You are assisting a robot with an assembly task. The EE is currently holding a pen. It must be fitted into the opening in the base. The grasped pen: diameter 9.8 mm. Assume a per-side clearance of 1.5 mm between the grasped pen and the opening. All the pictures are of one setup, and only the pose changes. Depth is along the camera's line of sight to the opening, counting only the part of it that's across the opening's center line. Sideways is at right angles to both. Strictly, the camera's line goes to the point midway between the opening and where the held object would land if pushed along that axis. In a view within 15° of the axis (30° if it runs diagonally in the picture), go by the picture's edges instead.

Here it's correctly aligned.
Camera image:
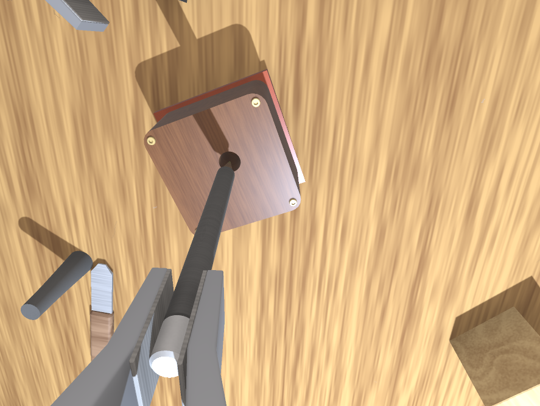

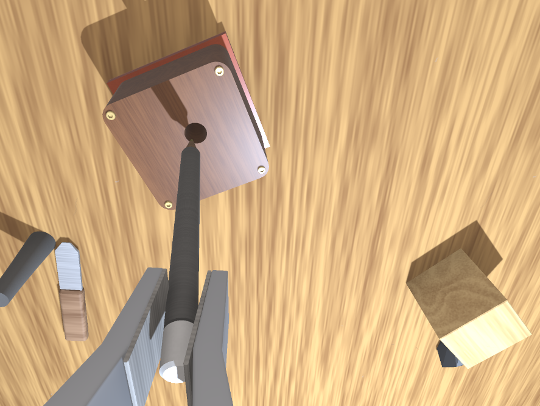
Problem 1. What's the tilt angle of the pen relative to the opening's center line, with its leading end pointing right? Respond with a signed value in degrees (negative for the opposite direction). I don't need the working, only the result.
-1
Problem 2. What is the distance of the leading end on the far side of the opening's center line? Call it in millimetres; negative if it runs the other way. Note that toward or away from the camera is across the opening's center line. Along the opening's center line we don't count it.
1.4
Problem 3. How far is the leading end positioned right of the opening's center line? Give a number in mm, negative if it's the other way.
-1.8
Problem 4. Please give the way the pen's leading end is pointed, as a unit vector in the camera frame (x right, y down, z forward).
[-0.14, -0.57, 0.81]
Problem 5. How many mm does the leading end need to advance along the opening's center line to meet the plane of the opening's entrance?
6.1 mm

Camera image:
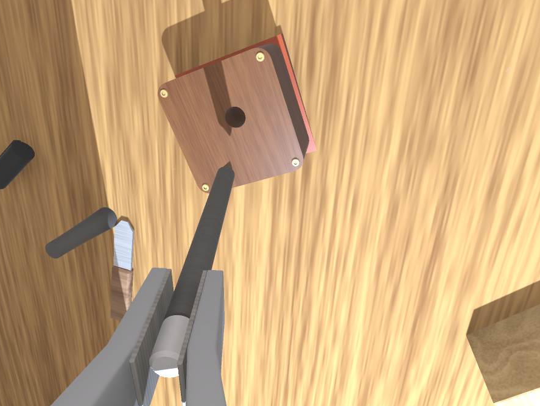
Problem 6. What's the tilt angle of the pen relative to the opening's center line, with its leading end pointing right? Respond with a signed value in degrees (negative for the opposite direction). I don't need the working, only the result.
-9
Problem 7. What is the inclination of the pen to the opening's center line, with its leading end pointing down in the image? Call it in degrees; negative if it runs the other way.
-2
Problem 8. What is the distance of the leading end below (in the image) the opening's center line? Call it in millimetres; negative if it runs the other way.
21.5
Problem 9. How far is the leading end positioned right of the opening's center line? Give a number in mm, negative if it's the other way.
1.2
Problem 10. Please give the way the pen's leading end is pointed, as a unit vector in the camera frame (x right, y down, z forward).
[0.02, -0.47, 0.88]
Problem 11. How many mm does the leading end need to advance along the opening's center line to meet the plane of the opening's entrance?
20.2 mm

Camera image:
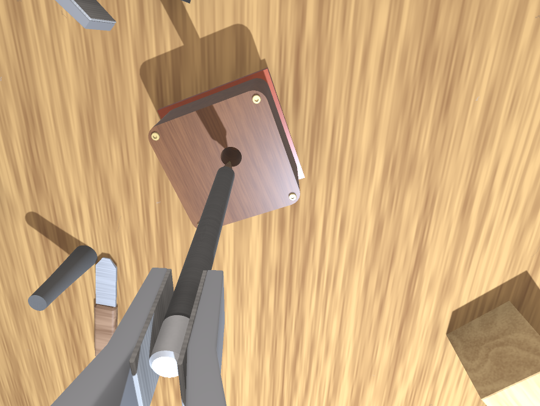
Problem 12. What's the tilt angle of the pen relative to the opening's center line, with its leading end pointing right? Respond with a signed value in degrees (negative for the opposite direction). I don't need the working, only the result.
0
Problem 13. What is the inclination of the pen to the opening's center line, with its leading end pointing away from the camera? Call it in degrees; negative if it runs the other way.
0
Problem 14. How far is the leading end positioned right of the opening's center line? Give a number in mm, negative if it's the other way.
0.1
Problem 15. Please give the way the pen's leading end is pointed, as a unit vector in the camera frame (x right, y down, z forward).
[0.02, -0.47, 0.88]
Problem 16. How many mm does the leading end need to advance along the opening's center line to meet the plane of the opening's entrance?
8.5 mm

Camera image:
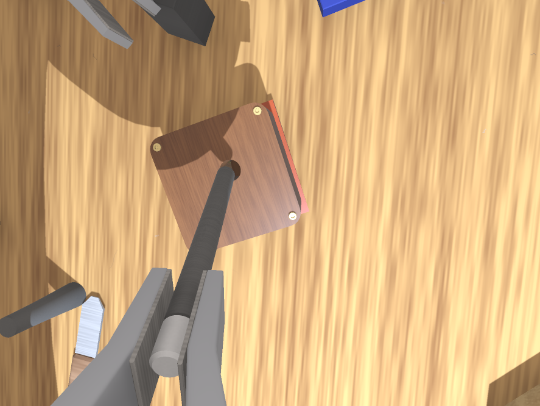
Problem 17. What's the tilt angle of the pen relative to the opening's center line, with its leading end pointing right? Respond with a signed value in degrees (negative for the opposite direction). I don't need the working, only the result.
-4
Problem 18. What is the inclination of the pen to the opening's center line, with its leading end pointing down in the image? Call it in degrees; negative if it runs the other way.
-18
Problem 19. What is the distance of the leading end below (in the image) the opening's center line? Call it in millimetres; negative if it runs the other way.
-5.1
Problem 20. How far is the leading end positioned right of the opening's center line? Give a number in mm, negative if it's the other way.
0.3
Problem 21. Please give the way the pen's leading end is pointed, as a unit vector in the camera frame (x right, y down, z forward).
[0.02, -0.47, 0.88]
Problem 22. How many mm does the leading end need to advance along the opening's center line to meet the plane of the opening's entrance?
Unclear when looking along the axis: roughly 0 to 9 mm. A look from the side would help.

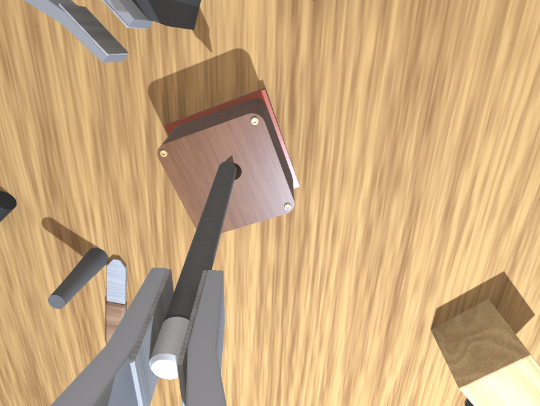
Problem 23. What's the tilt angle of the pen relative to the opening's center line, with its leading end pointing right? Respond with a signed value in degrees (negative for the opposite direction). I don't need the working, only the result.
0
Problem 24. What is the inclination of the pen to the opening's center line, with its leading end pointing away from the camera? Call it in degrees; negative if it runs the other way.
-1
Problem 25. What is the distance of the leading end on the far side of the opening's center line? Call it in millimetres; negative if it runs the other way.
-21.4
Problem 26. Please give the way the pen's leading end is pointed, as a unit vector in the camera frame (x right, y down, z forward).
[0.03, -0.50, 0.87]
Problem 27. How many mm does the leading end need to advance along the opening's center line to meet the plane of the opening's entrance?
26.4 mm

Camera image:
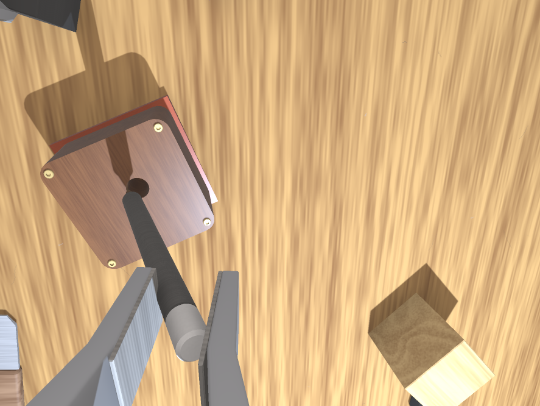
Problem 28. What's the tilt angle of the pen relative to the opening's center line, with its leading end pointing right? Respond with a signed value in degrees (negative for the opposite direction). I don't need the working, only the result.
-11
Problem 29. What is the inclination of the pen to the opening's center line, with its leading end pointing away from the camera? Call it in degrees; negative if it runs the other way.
8
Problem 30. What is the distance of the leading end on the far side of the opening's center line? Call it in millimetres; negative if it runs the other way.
2.1
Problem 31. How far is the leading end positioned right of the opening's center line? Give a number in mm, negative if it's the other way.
-4.9
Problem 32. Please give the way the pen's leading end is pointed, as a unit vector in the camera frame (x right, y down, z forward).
[-0.44, -0.32, 0.84]
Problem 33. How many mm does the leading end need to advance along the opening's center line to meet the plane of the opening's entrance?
1.8 mm

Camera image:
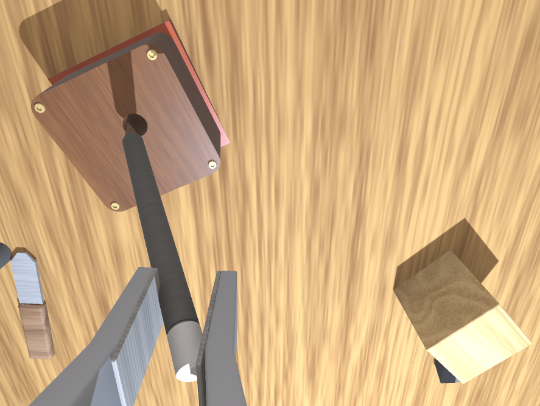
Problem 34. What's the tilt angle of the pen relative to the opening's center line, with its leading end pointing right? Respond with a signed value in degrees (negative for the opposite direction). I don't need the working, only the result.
-19
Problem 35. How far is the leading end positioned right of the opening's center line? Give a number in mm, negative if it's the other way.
-3.4
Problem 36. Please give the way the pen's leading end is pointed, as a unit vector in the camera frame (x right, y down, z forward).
[-0.38, -0.62, 0.68]
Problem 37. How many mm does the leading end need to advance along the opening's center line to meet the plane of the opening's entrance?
1.7 mm
